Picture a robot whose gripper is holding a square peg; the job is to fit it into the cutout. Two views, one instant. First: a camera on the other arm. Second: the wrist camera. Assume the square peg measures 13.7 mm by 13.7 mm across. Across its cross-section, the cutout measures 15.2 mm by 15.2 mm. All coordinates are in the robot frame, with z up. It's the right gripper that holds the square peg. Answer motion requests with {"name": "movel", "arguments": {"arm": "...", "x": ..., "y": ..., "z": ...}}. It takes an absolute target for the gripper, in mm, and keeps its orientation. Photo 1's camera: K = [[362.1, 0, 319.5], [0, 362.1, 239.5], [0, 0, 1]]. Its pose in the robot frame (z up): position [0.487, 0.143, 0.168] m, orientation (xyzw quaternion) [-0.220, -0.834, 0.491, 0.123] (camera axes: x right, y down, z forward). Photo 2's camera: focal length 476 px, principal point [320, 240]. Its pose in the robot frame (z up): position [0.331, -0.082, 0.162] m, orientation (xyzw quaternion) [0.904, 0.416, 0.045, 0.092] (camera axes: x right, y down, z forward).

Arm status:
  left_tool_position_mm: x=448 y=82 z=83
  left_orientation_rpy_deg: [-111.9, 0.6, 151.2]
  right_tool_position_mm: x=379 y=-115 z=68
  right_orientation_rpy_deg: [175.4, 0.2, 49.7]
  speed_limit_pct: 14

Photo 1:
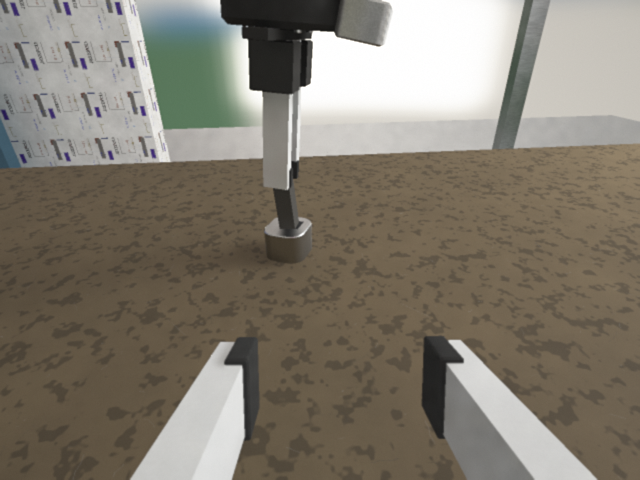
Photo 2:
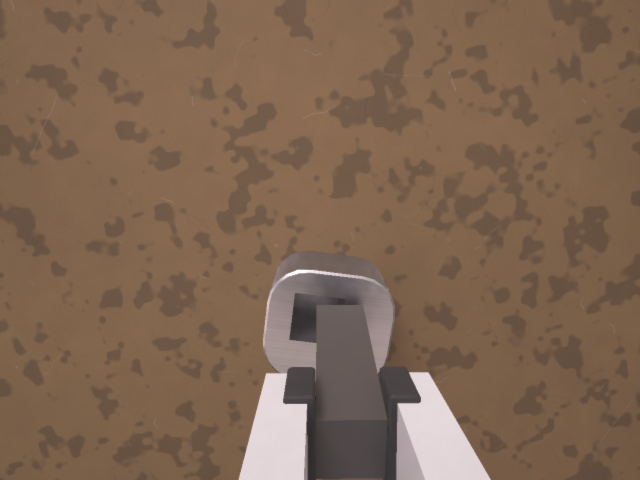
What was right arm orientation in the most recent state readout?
[175.4, 0.2, 49.7]

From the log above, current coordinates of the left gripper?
x=448 y=82 z=83

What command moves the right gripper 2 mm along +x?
{"name": "movel", "arguments": {"arm": "right", "x": 381, "y": -115, "z": 68}}

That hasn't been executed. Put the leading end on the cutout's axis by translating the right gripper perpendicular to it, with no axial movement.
{"name": "movel", "arguments": {"arm": "right", "x": 374, "y": -119, "z": 68}}
